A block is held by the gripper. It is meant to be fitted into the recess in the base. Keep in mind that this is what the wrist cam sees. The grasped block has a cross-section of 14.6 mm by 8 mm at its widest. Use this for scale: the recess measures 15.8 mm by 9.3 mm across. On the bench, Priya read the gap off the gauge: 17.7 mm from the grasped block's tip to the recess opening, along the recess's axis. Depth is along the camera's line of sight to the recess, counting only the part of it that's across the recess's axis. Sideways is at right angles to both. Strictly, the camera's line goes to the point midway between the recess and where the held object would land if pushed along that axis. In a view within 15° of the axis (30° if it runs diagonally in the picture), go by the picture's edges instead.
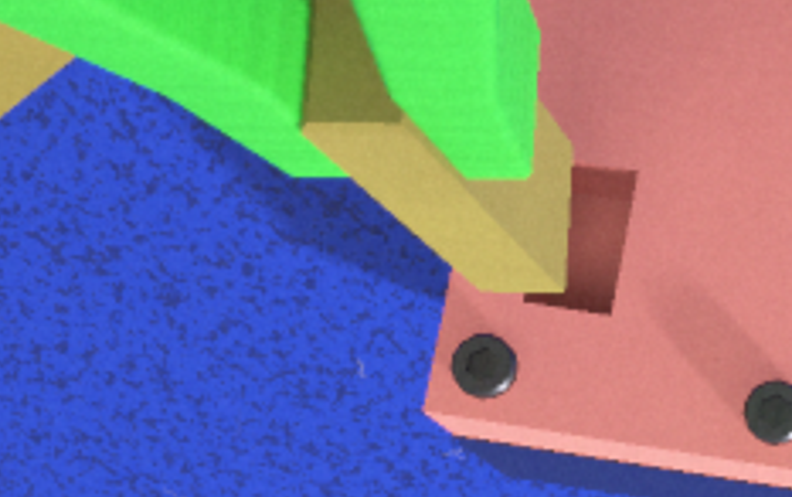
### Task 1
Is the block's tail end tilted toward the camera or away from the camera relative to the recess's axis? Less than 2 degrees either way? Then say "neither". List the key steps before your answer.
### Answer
If it were straight, the block would be seen about 17° from end-on
It's seen about 20° from end-on
Its tail end leans 20 - 17 = 3° away from the camera, so its tip points toward the camera
So: away

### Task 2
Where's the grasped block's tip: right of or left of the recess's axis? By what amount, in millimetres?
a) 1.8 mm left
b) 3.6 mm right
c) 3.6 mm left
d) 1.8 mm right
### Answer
c

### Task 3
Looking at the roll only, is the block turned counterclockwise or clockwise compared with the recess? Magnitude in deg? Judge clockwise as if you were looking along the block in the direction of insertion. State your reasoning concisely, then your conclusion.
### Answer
Across its tip, its midline runs from [493, 219] to [564, 220]
Matched to the recess, that would run from [494, 215] to [563, 225]
So it's rolled about 8° counterclockwise
So: counterclockwise, 8 degrees

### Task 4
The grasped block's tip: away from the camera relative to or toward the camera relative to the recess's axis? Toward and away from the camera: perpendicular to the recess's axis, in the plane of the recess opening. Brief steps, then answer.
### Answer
Tip at [528, 220], recess at [581, 236]
Gap along the axis ≈ 17.7 mm
Pushed straight in, it lands at [555, 261]
Its miss has a component of 9.9 px toward the camera
Scale that way ≈ 9.28 px/mm
Offset = 9.9 / 9.28 = 1.1 mm
So: toward

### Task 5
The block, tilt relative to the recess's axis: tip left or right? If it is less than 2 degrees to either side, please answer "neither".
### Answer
right

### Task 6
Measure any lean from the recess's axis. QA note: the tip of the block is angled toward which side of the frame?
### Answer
Right

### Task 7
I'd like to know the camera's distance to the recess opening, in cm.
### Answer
22.3 cm

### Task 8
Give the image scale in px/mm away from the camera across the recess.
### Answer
9.3
